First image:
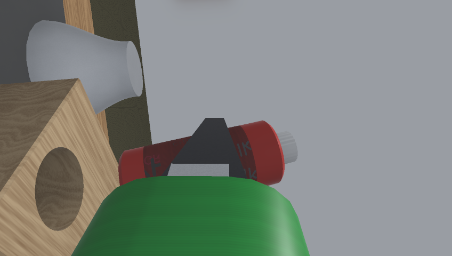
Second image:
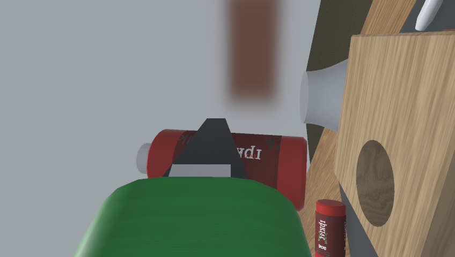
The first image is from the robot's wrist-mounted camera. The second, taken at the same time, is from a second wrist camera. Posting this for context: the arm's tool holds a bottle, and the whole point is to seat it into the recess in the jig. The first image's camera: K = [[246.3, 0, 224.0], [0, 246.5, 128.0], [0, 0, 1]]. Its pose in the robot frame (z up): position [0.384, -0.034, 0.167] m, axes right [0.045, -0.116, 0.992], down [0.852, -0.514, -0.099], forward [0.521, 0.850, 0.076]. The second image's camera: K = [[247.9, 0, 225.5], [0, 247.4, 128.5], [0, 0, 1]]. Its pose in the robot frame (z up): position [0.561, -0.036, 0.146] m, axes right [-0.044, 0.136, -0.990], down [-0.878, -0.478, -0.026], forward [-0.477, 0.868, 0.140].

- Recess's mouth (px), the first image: (63, 187)
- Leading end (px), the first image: (128, 185)
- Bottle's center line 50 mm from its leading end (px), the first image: (218, 163)
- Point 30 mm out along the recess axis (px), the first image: (121, 180)
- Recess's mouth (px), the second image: (372, 181)
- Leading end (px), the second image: (305, 173)
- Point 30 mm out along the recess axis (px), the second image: (310, 178)
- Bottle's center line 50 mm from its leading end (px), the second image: (213, 164)
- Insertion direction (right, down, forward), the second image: [0.99, 0.03, -0.14]
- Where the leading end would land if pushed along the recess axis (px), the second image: (374, 177)
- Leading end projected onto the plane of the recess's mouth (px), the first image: (65, 192)
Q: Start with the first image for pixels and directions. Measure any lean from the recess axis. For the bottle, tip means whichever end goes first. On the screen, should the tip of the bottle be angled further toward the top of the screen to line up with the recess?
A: Yes
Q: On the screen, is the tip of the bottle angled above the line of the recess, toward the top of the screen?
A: No
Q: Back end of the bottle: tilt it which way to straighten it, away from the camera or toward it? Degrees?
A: Toward the camera, 4°
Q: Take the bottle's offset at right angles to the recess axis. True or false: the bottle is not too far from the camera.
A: False
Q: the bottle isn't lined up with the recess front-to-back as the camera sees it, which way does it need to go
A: forward, toward the camera
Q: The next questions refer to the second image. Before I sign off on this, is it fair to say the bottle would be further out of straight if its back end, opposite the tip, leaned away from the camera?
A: Yes
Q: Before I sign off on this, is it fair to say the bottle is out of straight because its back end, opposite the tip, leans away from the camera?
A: Yes
